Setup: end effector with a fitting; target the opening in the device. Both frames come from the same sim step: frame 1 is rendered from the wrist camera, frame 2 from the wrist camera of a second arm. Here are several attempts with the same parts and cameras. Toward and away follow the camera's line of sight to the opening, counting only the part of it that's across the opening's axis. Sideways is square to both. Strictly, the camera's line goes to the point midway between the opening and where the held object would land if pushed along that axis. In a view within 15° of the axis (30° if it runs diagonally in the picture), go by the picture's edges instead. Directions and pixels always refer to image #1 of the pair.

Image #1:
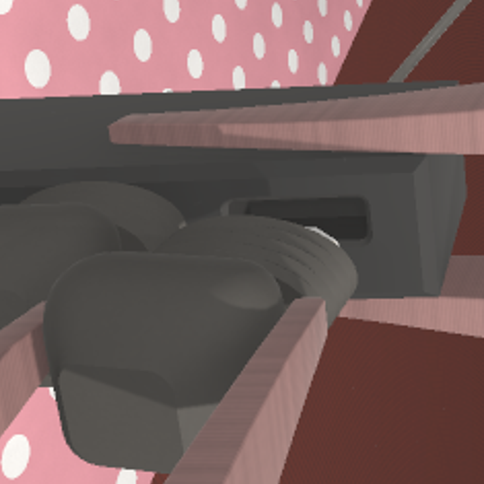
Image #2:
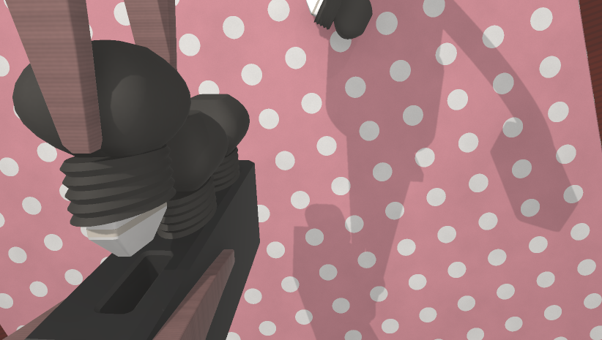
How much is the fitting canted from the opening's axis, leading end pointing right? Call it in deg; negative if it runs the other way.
9

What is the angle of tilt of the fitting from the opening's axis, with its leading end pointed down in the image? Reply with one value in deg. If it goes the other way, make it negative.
-3

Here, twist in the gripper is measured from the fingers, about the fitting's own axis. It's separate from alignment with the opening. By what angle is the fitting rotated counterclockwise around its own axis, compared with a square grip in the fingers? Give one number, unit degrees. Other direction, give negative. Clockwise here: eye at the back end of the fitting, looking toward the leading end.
0

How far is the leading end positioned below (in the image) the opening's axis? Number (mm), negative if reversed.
-2.5

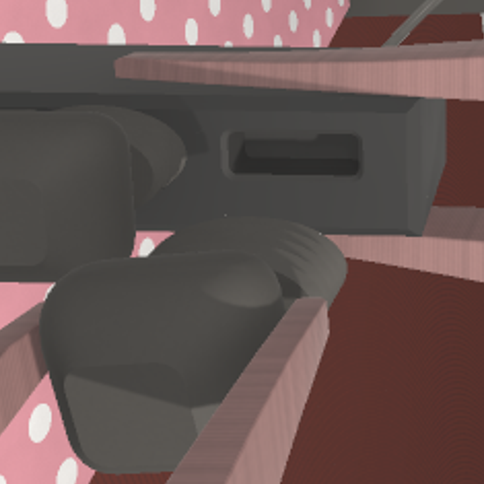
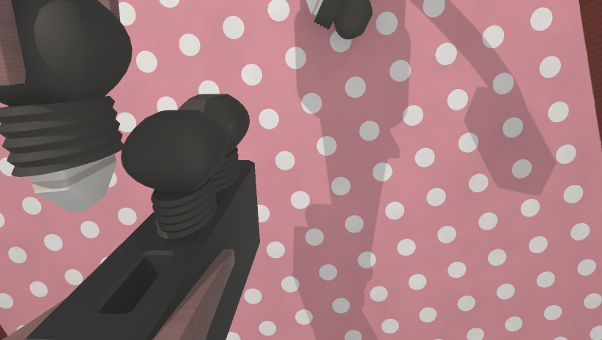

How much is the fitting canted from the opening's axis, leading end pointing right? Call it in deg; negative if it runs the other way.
5

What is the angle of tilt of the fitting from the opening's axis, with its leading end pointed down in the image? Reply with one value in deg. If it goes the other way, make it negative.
-4

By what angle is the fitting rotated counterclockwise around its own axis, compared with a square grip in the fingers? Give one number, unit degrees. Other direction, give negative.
6

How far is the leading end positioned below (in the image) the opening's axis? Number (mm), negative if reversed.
7.2

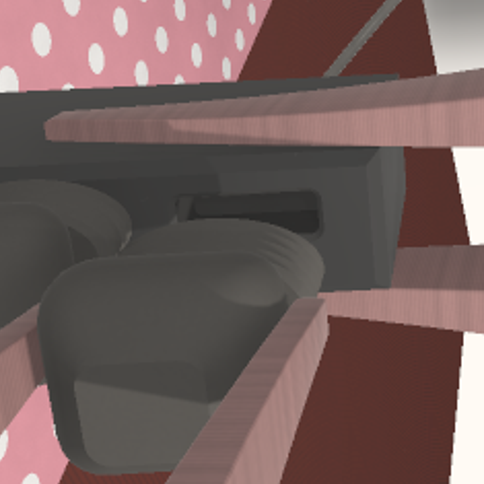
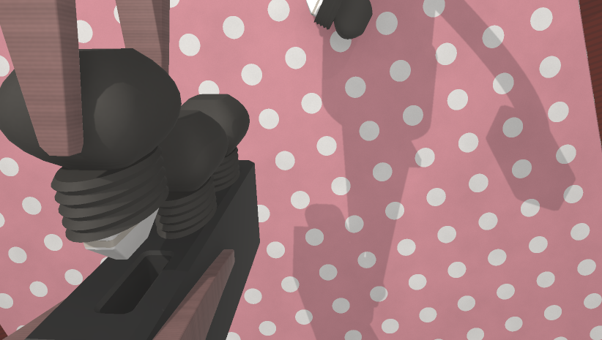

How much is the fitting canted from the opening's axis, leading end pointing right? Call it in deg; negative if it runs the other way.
0

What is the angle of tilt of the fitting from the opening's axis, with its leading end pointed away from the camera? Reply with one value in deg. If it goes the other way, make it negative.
0

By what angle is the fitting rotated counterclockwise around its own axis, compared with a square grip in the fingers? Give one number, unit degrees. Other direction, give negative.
0

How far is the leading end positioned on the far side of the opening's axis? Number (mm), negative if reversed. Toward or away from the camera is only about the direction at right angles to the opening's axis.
-0.1

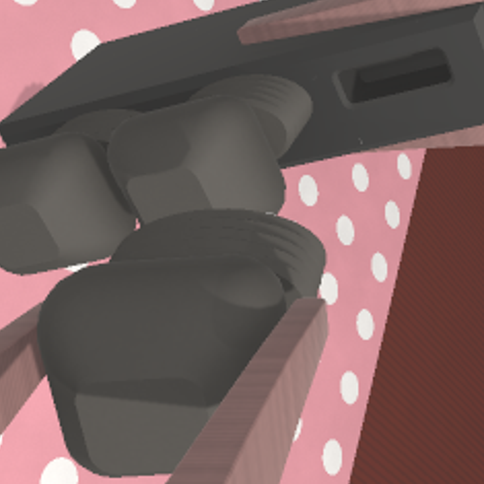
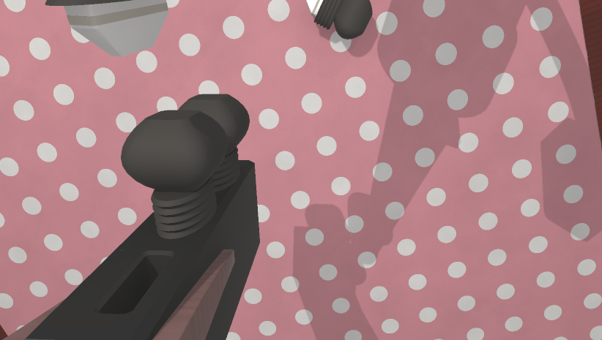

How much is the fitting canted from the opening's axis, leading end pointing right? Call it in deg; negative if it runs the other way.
-6

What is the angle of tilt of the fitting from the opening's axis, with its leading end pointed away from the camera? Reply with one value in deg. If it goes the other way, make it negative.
8

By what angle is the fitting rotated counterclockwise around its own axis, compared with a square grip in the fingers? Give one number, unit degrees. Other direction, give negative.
0
